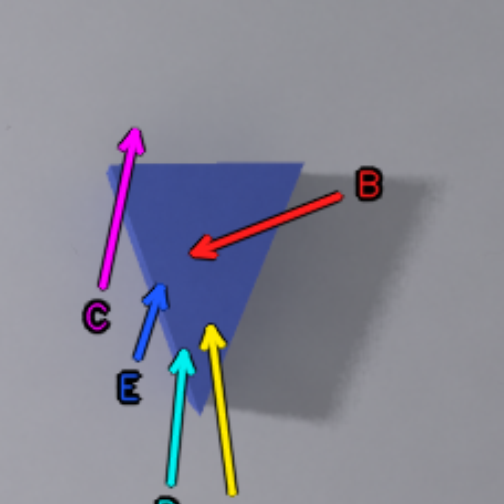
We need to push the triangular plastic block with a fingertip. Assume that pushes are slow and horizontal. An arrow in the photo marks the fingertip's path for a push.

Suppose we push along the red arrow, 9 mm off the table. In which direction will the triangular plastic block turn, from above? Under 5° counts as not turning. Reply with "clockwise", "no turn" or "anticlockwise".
anticlockwise
